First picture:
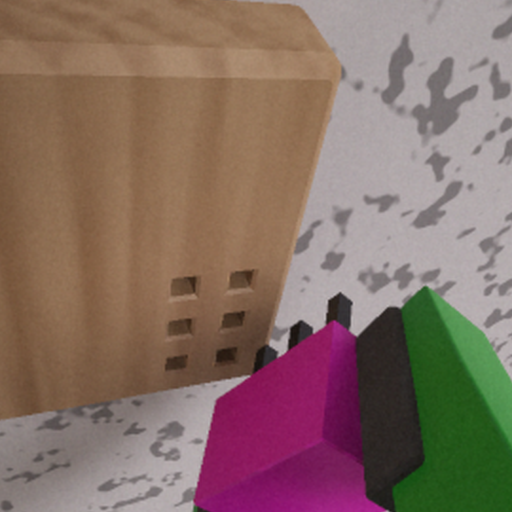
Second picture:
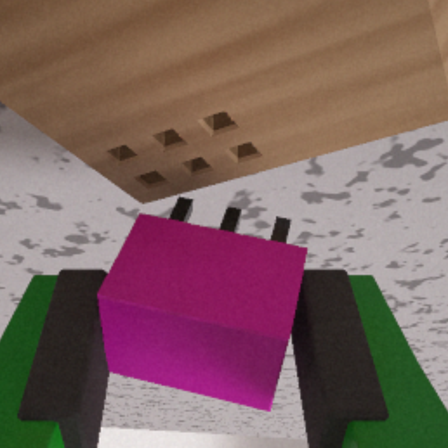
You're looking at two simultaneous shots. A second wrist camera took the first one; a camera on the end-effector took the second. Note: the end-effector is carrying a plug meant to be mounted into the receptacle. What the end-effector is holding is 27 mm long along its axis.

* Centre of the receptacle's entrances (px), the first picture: x=207, y=325
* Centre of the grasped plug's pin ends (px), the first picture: x=321, y=341
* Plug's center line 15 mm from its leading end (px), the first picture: x=312, y=424
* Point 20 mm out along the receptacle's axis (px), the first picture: x=254, y=440
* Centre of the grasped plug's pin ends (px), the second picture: x=231, y=232
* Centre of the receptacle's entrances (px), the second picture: x=182, y=154
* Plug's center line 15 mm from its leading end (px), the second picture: x=209, y=295
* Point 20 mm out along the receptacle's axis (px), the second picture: x=180, y=281
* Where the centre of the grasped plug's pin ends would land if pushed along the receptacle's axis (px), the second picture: x=231, y=199
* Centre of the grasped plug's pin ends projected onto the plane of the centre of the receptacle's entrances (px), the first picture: x=306, y=310
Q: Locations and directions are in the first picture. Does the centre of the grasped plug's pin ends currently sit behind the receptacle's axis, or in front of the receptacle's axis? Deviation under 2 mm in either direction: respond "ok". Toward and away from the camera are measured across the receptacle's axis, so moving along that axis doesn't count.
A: Behind
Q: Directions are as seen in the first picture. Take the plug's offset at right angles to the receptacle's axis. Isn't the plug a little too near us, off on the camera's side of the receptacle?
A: No
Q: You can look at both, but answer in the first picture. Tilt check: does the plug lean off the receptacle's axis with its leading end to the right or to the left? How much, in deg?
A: 26 deg right
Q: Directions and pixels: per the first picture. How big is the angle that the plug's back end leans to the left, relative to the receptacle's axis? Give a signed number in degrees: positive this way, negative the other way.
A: 26
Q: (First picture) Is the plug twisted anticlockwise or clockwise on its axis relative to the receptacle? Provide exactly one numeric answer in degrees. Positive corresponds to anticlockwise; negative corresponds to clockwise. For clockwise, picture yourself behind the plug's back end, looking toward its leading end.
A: -29
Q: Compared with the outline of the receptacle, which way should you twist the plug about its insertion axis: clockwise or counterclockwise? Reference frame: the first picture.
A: Twist it counterclockwise.
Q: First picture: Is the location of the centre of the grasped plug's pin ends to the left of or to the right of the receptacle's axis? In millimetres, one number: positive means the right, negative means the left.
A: 14.2
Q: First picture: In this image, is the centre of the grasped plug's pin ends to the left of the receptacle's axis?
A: No
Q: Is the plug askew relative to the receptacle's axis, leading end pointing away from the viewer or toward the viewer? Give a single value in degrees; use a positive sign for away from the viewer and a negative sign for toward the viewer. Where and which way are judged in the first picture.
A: 12
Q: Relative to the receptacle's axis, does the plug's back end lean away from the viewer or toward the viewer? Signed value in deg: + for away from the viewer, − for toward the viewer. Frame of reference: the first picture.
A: -12
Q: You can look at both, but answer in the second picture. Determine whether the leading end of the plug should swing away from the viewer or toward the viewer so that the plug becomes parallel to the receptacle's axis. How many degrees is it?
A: 25 deg toward
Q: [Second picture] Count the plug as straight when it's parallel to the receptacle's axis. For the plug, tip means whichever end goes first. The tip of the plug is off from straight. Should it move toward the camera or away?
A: toward
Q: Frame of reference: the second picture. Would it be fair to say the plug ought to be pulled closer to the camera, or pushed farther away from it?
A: pulled
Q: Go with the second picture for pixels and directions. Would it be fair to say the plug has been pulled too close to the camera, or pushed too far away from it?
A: pushed
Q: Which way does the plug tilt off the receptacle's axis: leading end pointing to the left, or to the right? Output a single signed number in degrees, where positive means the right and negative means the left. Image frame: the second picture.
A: 14
